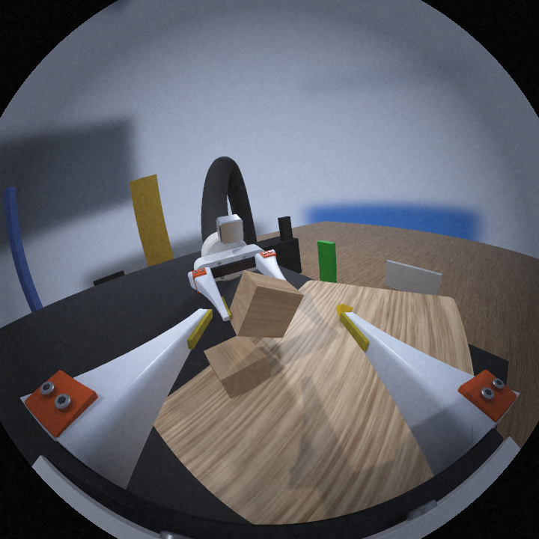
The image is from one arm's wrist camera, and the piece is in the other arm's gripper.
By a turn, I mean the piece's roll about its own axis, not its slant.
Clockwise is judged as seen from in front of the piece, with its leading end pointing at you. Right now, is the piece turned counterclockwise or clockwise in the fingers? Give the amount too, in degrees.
clockwise, 30.6°
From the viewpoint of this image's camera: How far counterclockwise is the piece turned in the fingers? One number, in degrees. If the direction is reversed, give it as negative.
-30.6
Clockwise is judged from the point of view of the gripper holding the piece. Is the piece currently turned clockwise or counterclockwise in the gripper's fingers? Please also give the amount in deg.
counterclockwise, 30.6°
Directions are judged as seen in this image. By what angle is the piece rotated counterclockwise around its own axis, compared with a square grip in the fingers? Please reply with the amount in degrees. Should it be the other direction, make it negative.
-30.6
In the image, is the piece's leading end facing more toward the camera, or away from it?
toward
